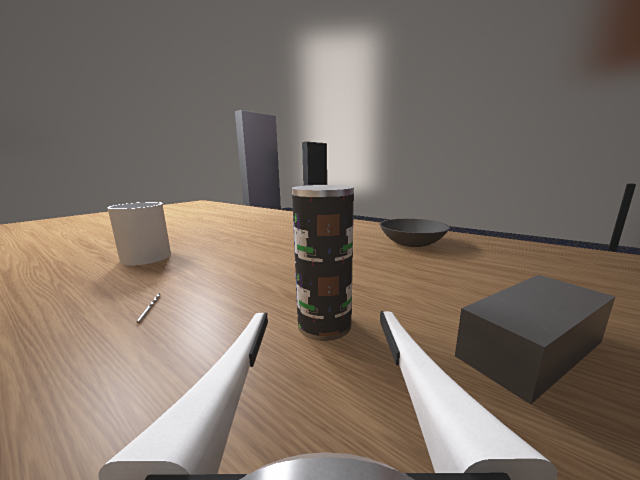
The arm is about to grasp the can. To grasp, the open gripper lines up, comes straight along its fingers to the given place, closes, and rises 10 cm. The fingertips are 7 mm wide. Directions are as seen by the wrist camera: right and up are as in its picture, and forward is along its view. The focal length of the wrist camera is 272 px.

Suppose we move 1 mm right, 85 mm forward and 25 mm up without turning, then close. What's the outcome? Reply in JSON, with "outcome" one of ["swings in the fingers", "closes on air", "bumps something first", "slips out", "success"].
{"outcome": "success"}

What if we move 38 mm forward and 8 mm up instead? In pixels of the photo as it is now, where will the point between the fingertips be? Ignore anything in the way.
(323, 291)

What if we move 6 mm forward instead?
(323, 313)

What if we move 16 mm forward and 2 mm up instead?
(323, 306)

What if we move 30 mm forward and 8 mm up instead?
(323, 292)
